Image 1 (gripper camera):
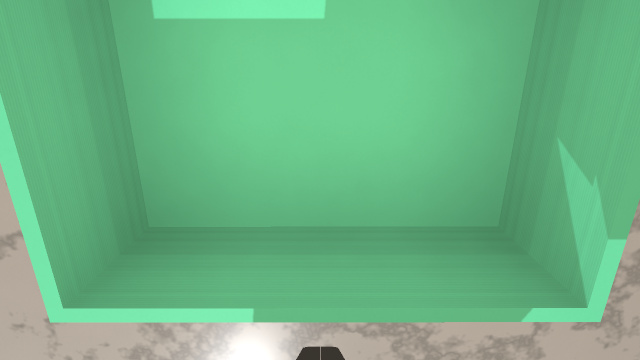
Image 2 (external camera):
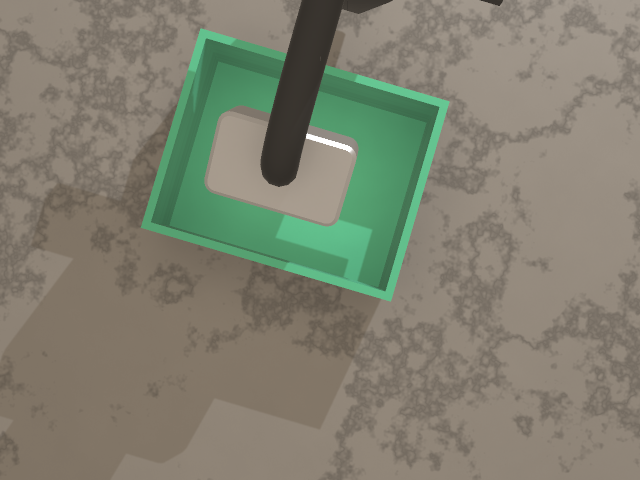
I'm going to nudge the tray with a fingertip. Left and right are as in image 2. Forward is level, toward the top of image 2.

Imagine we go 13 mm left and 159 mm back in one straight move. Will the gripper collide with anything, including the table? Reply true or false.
true
